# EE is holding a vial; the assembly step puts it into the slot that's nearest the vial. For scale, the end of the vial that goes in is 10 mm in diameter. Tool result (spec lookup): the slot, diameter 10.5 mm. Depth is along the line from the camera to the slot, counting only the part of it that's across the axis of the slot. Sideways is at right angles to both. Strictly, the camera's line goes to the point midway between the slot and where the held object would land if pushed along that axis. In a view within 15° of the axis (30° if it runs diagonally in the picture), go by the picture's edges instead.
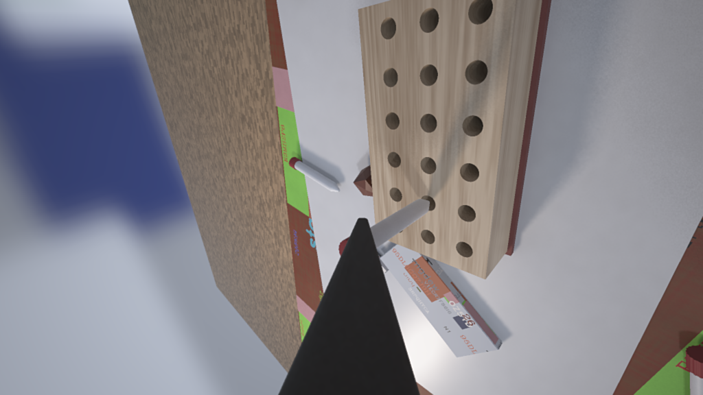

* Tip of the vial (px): (427, 202)
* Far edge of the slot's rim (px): (422, 206)
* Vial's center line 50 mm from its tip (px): (382, 231)
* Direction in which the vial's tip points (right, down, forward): [0.63, -0.28, 0.72]

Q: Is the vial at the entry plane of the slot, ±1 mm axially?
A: Yes
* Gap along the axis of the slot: 0 mm
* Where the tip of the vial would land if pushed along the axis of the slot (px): (428, 202)

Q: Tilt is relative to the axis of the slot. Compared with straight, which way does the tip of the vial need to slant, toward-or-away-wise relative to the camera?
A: Toward the camera

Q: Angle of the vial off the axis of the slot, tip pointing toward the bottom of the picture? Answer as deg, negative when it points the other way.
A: 1

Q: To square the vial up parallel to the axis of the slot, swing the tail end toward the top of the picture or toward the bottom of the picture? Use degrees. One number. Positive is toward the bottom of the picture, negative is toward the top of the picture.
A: 1
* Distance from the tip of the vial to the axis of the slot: 1 mm
